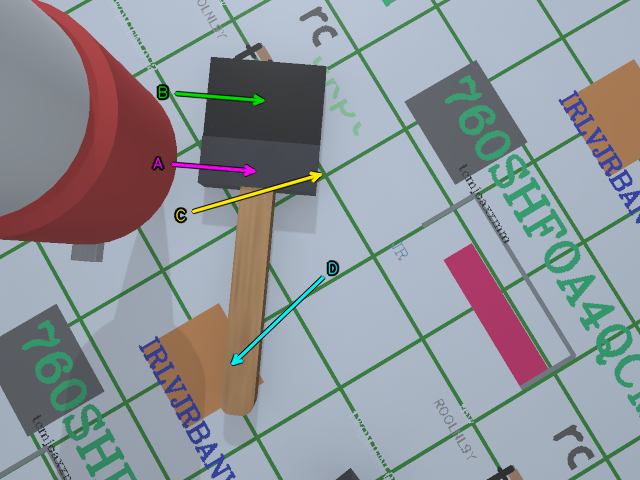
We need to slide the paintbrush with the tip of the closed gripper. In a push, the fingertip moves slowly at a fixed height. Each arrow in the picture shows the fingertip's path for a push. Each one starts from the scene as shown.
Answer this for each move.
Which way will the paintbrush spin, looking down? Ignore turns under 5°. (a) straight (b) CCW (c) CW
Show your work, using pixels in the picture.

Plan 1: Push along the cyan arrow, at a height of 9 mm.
Center of mass: [258, 187]
Path: [322, 277] to [233, 363]
Looking along the push, its line passes 61 mm left of the center of mass.
Pushing on the left turns it clockwise.
Answer: c

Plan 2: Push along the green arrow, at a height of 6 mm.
Center of mass: [258, 187]
Path: [176, 93] to [262, 100]
Looking along the push, its line passes 50 mm left of the center of mass.
Pushing on the left turns it clockwise.
Answer: c
